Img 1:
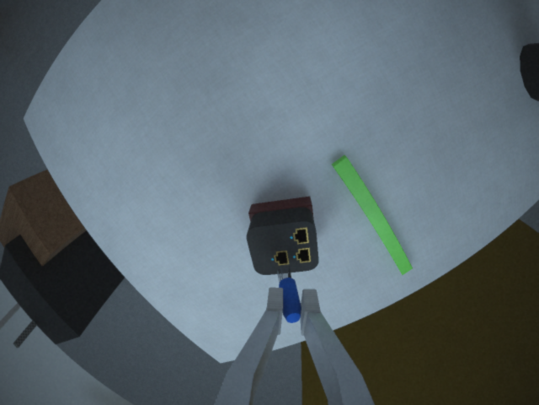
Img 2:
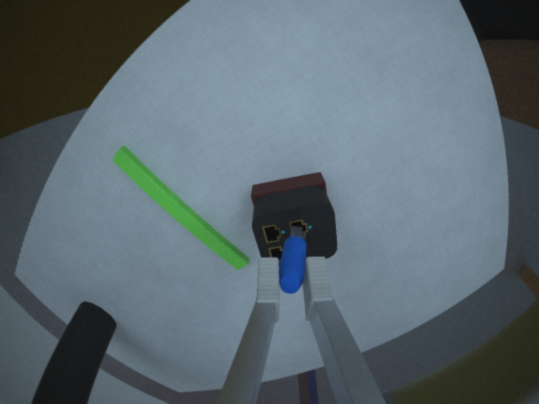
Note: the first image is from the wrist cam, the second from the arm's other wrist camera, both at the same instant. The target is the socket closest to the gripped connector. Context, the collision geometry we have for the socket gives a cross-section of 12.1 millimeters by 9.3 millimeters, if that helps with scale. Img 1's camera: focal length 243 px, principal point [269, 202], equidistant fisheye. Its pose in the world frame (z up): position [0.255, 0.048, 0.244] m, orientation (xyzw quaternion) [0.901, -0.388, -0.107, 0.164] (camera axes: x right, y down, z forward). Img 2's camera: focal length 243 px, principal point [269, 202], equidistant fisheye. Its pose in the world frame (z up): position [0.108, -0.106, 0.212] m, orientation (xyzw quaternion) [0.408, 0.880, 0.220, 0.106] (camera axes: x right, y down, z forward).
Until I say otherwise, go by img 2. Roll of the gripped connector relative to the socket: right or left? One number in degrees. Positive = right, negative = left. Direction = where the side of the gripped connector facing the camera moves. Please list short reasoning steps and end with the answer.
Across its tip, its midline runs from [289, 234] to [303, 235]
Matched to the socket, that would run from [289, 235] to [303, 233]
So it's rolled about 12° right
Answer: 12

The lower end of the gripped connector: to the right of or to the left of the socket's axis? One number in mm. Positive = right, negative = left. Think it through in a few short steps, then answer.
Tip at [296, 234], socket at [297, 229]
Gap along the axis ≈ 12.0 mm
Pushed straight in, it lands at [295, 224]
Its miss has a component of 1.6 px left
Scale that way ≈ 1.49 px/mm
Offset = 1.6 / 1.49 = 1.1 mm
Answer: -1.1

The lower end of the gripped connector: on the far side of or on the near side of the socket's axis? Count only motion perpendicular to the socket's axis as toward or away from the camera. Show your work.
Img 2: tip at [296, 234], socket at [297, 229]
Img 1: tip at [284, 271], socket at [282, 258]
Let g be the gap along the axis, d the offset away from img 2's camera, and s the offset to the right in img 2
s ≈ -1.1 mm
In img 2 it looks 3.2 mm out along the axis: 0.58 g + 0.82 d = 3.2
In img 1 it looks 10.5 mm out along the axis: 0.58 g - 0.81 d + 0.12 s = 10.5
Solving: g = 12.0 mm, d = -4.6 mm
Answer: Near side

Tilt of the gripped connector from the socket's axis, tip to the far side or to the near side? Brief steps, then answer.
Tip at [296, 234]
30 mm back along its center line: [292, 263]
If it were straight, that would be at [301, 267]
The difference has a component of 4.9 px to the near side
At about 1.37 px/mm, that's 4.9 / 1.37 = 3.6 mm
Its back end leans asin(3.6 / 30) = 7° that way, so its tip points to the far side
Answer: Far side
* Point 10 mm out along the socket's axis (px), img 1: [282, 265]
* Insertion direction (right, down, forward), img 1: [0.07, -0.38, 0.92]
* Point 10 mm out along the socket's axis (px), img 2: [298, 238]
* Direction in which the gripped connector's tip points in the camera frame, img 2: [0.16, -0.38, 0.91]
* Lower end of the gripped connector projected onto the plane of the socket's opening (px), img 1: [284, 262]

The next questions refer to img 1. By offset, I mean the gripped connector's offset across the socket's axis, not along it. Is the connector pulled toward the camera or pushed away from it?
pushed

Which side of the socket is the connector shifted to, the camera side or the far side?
The far side, 4.4 mm.
